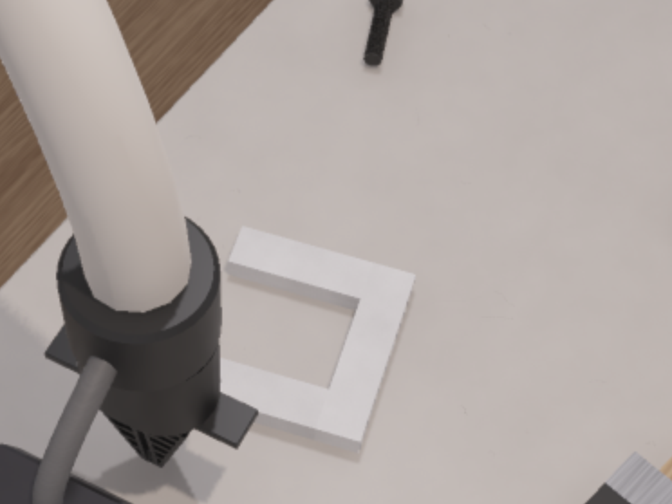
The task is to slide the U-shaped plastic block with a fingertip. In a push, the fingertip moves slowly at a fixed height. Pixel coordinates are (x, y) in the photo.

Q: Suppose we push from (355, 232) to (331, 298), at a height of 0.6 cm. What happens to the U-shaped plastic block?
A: It slides along with almost no turn.
